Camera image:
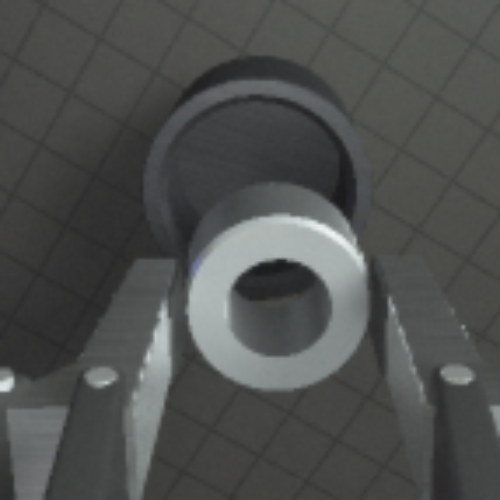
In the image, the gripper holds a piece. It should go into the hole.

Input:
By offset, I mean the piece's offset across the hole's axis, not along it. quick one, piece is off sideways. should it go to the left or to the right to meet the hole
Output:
to the left
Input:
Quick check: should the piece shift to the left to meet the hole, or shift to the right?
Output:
It should shift to the left.
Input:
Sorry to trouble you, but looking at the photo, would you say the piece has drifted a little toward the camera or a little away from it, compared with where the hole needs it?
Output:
away
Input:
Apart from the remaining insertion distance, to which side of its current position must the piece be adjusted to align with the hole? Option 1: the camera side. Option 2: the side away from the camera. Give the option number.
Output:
1
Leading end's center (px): [273, 264]
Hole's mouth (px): [257, 193]
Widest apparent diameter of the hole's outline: 182 px
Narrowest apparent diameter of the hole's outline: 173 px
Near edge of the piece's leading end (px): [276, 182]
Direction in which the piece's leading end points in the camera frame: [-0.04, -0.26, 0.96]
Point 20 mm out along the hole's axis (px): [255, 220]
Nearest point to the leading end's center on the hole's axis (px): [256, 203]
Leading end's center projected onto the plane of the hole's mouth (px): [273, 252]
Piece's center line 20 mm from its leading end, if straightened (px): [273, 299]
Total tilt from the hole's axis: 3°
